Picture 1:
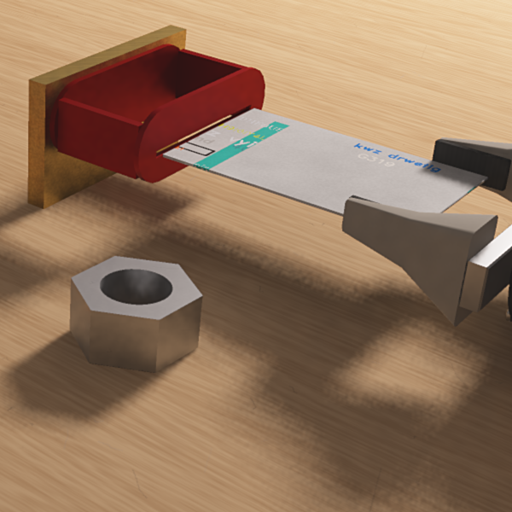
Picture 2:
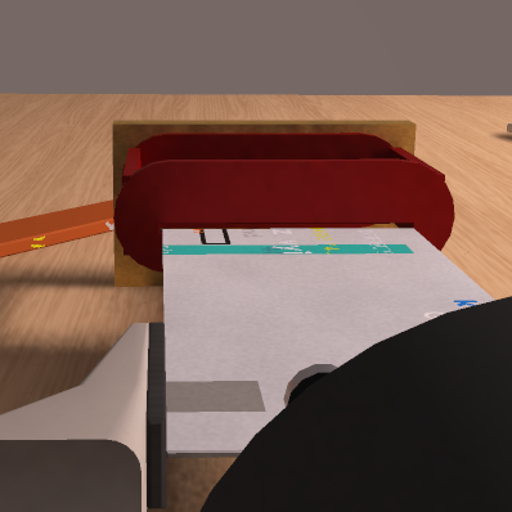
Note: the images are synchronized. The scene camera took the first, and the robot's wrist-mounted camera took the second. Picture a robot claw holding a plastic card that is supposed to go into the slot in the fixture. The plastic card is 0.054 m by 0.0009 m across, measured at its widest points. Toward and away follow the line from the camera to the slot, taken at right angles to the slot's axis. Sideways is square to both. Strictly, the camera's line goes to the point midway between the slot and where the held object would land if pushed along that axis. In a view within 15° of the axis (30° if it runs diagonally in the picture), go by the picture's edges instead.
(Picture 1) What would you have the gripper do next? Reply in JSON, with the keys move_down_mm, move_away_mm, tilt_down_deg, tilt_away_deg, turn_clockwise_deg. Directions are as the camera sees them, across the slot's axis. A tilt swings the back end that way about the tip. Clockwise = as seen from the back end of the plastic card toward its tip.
{"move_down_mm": 0.1, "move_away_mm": -0.1, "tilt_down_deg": 0, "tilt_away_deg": 0, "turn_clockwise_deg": 0}

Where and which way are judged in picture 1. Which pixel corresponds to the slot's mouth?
[205, 130]

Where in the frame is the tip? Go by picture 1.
[210, 131]

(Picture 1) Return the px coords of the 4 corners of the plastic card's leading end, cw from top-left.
[165, 152], [251, 109], [251, 111], [164, 155]

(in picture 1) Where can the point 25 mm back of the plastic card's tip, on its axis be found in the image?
[274, 151]

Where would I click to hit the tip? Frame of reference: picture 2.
[288, 230]

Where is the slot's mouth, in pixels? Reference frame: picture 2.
[286, 228]

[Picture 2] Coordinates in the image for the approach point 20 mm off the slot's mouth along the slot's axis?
[302, 257]

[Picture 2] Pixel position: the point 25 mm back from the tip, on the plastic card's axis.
[309, 268]

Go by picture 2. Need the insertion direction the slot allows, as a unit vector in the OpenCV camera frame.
[-0.01, -0.20, 0.98]

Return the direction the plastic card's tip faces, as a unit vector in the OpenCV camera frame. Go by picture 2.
[-0.02, -0.20, 0.98]

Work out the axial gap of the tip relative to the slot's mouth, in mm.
1.6

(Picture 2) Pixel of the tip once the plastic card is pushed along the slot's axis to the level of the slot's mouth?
[286, 228]

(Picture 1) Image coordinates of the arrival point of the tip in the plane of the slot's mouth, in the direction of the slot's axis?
[205, 130]

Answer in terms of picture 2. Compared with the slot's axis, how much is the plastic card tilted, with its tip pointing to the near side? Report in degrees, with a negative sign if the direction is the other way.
0
